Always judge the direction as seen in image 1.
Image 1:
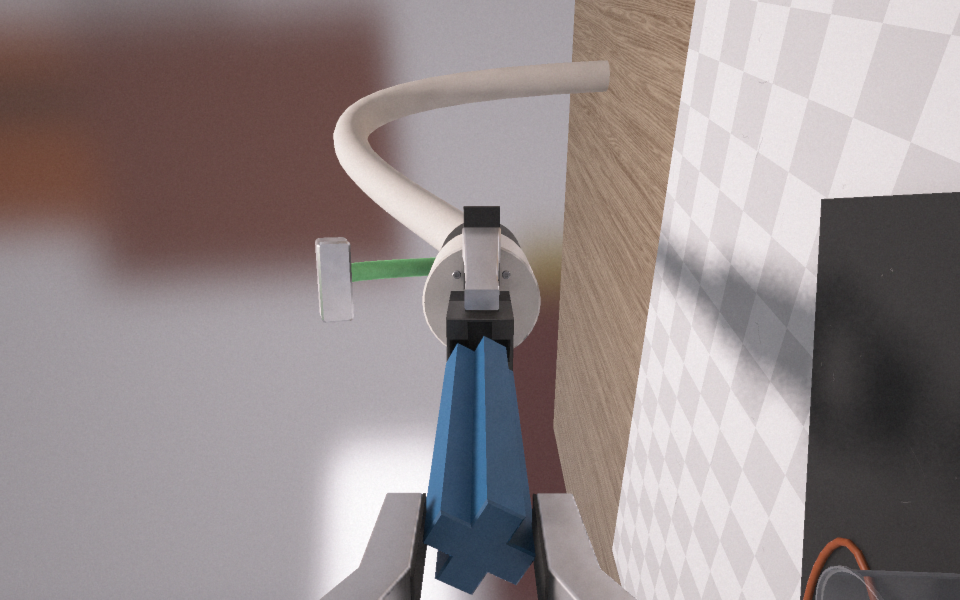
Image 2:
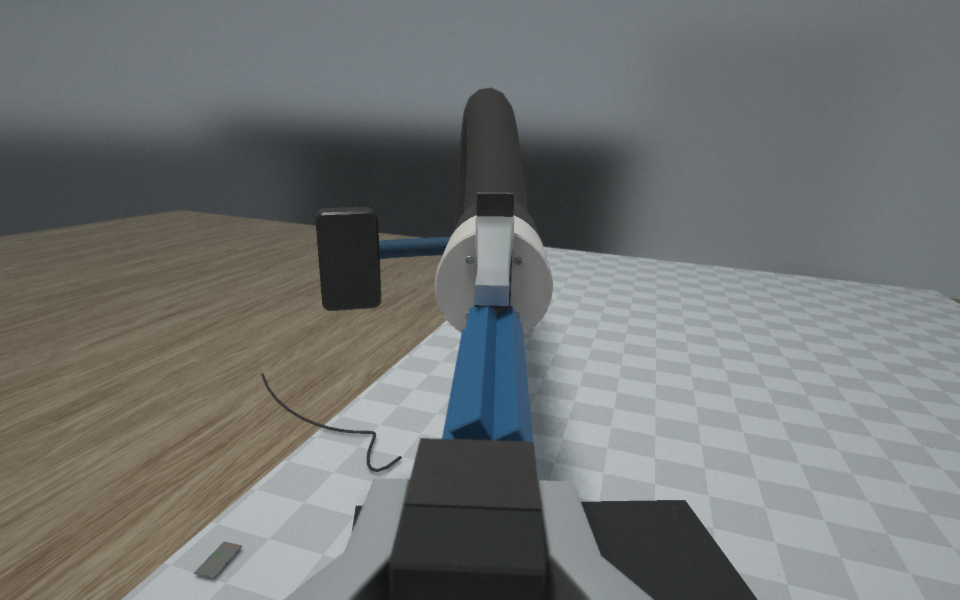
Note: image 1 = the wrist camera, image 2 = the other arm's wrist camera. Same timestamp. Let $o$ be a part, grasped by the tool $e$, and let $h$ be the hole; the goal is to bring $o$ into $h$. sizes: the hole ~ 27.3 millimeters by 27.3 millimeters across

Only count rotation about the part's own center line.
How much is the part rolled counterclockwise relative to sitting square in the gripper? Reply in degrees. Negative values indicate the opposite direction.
-29

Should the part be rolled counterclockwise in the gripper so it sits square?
Yes
